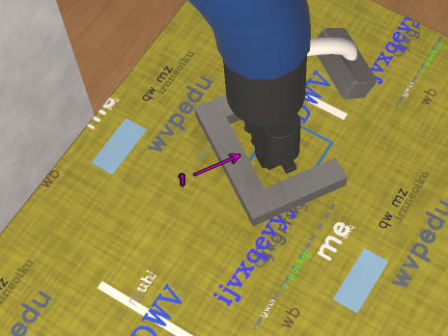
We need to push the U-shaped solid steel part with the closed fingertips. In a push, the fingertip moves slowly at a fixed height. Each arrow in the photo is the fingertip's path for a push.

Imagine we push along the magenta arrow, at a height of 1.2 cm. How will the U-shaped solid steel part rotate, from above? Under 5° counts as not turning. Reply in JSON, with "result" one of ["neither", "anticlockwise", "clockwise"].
{"result": "neither"}
